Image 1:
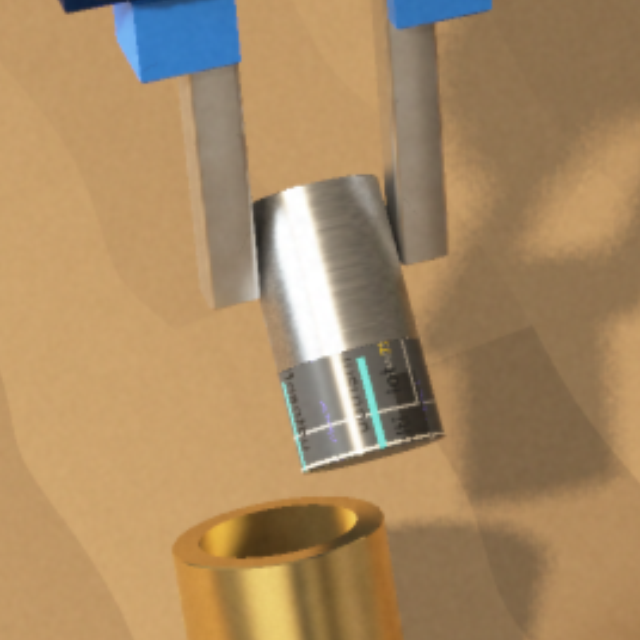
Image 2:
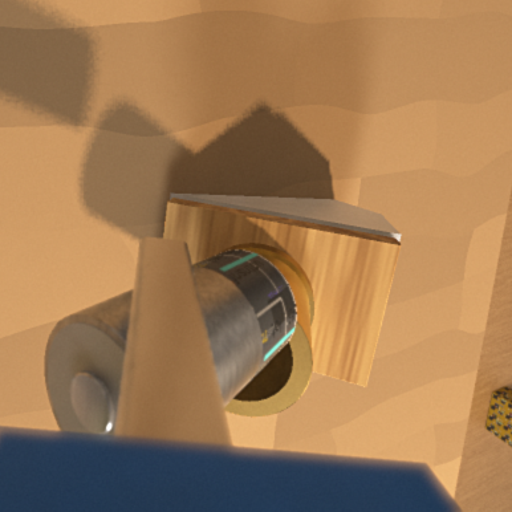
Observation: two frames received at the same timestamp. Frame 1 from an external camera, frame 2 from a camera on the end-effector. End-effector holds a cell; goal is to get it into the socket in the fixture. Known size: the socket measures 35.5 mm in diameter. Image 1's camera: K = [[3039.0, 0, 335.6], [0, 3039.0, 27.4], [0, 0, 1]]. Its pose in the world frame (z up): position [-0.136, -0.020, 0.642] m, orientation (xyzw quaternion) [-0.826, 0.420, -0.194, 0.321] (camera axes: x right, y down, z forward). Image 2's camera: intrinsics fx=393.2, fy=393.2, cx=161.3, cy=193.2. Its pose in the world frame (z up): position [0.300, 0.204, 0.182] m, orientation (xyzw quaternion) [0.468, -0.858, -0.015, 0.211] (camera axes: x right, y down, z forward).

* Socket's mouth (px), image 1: [277, 530]
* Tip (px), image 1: [374, 456]
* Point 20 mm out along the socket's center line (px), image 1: [263, 444]
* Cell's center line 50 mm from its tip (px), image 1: [319, 240]
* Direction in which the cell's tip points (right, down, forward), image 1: [0.25, 0.95, -0.20]
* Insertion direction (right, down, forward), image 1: [0.16, 0.98, 0.14]
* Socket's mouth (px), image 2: [239, 354]
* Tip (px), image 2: [244, 301]
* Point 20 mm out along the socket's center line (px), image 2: [229, 389]
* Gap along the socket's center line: 0.0114 m
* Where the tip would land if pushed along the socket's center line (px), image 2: [248, 288]
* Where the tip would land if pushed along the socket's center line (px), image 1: [382, 505]
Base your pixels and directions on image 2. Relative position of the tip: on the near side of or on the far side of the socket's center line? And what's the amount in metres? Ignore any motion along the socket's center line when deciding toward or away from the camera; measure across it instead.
Near side, 0.0245 m
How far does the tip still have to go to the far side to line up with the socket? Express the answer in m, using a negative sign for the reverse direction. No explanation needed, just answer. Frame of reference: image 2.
0.0245
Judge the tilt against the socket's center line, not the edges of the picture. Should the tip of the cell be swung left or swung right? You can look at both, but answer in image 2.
It should be swung left.
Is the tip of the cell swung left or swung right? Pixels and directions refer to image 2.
It's swung right.
